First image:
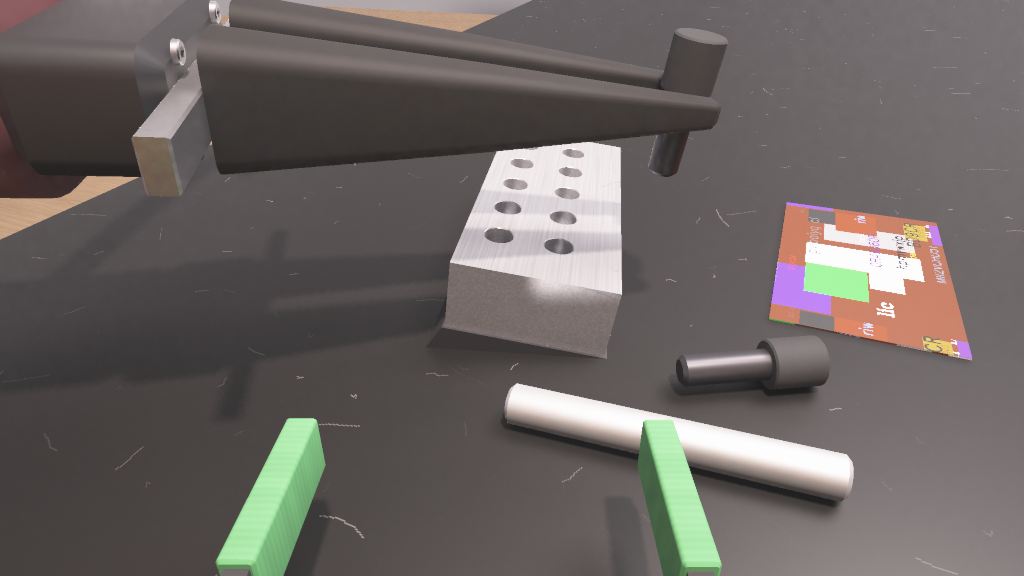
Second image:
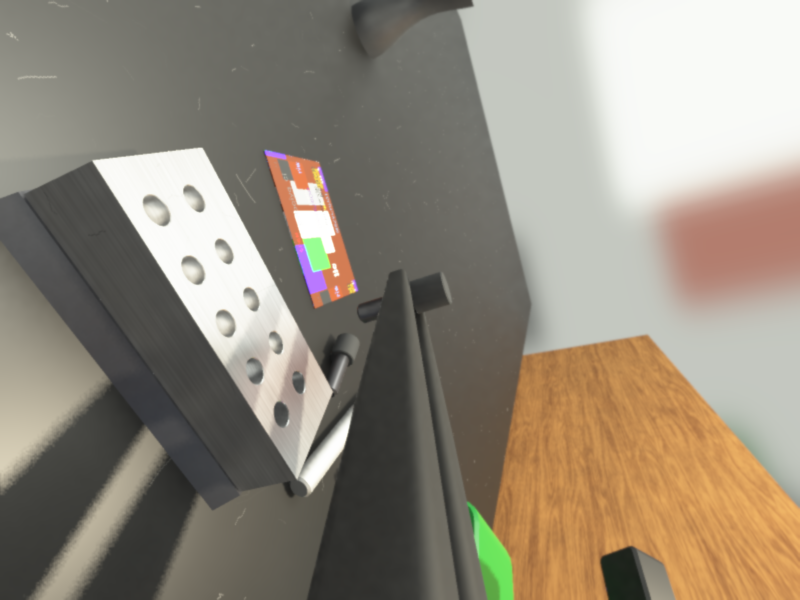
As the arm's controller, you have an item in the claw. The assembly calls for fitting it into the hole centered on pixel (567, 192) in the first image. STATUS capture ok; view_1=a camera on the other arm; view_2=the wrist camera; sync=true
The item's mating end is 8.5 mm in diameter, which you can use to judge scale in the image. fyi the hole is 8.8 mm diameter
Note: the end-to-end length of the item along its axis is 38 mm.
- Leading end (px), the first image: (661, 172)
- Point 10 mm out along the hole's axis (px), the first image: (572, 166)
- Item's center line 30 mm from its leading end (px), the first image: (692, 66)
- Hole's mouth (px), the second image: (251, 299)
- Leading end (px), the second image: (360, 314)
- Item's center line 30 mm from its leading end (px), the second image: (428, 293)
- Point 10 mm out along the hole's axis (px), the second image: (276, 290)
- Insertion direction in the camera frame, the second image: [-0.93, 0.29, 0.22]
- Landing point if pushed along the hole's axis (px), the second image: (307, 330)
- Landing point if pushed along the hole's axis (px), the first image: (640, 245)

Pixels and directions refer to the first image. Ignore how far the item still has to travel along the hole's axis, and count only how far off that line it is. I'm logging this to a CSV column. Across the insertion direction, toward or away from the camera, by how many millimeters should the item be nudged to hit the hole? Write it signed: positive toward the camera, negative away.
-24.9

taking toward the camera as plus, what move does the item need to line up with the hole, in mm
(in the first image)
-24.9 mm

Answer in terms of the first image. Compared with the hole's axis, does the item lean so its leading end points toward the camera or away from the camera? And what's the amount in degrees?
0°

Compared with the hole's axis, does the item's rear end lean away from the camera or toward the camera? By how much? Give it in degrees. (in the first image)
0°

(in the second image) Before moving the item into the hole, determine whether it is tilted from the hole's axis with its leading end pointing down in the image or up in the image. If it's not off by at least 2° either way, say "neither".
neither
